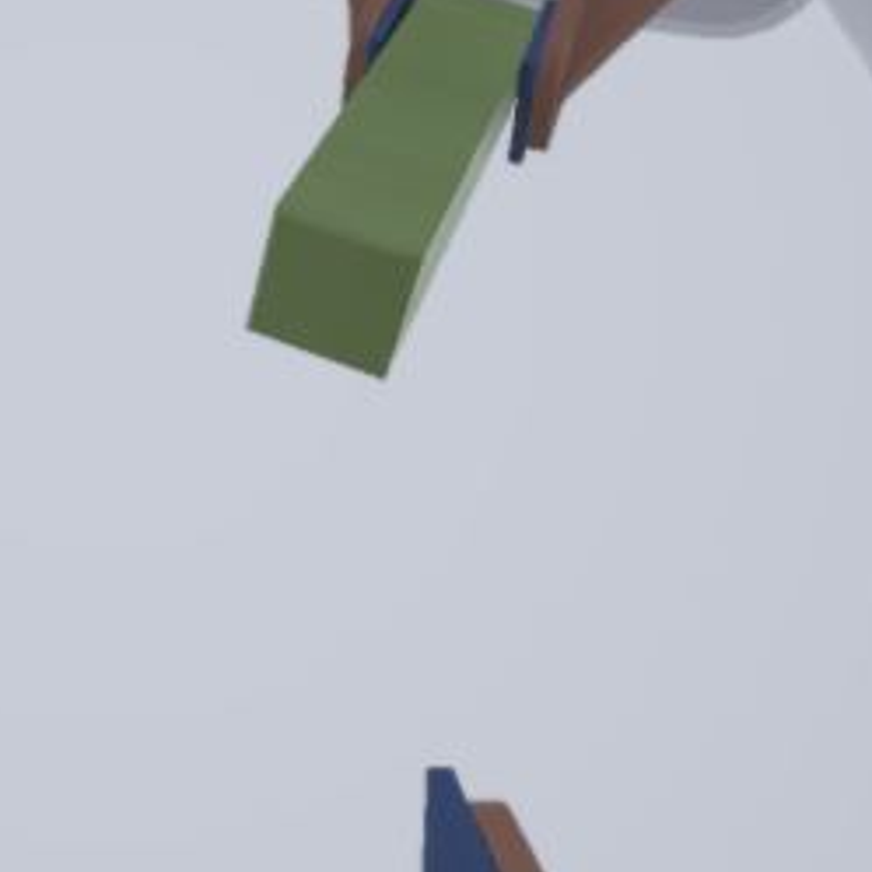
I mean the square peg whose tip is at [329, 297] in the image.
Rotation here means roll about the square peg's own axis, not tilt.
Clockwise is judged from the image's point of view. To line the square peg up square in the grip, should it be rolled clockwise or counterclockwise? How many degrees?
9° counterclockwise
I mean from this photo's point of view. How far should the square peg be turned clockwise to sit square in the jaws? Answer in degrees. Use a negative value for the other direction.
-9
